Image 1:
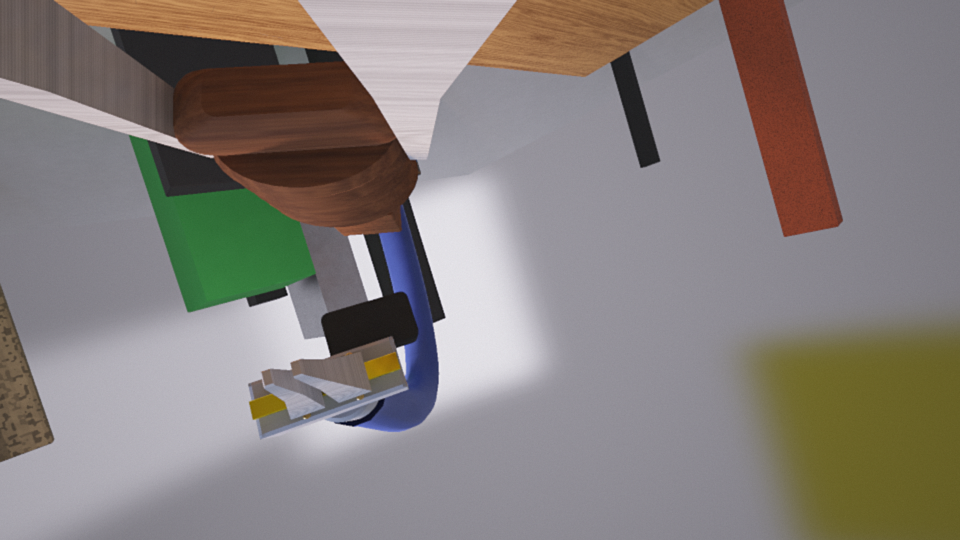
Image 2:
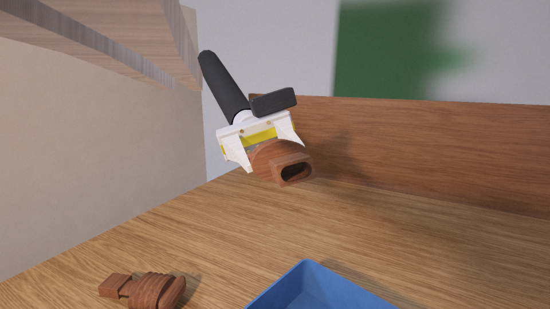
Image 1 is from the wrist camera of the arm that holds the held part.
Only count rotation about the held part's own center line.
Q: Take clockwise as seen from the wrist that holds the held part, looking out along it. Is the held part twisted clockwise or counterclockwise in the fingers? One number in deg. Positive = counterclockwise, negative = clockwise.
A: 5

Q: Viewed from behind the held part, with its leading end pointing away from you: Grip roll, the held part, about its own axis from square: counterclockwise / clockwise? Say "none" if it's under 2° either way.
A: counterclockwise
